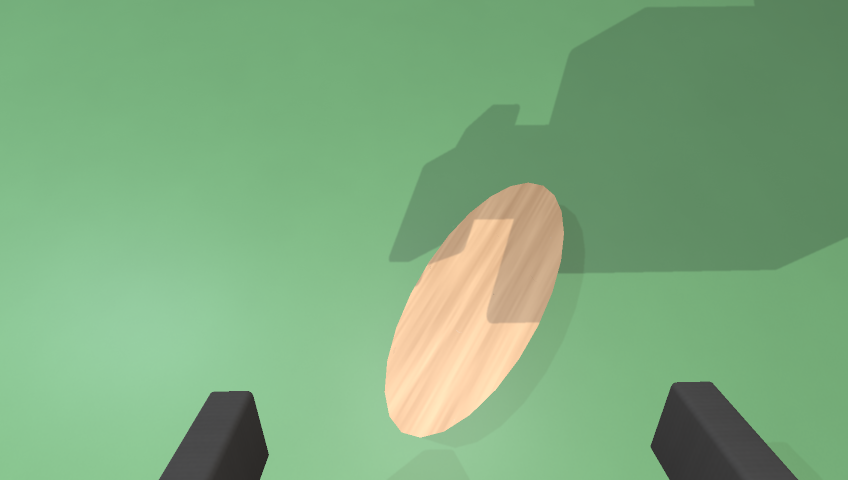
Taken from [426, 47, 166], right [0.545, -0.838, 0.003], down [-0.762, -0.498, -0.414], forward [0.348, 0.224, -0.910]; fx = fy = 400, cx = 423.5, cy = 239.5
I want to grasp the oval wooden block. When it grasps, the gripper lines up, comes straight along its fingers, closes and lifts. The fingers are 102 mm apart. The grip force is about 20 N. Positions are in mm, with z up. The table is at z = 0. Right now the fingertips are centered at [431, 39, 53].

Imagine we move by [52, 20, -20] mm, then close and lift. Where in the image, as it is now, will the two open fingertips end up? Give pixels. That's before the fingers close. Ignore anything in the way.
[340, 254] and [624, 249]

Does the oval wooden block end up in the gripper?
No.

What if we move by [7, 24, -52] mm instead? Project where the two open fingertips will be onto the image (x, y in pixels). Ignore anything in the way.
[277, 370] and [535, 365]

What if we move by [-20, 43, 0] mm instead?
[88, 395] and [476, 387]

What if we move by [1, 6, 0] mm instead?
[247, 406] and [638, 398]
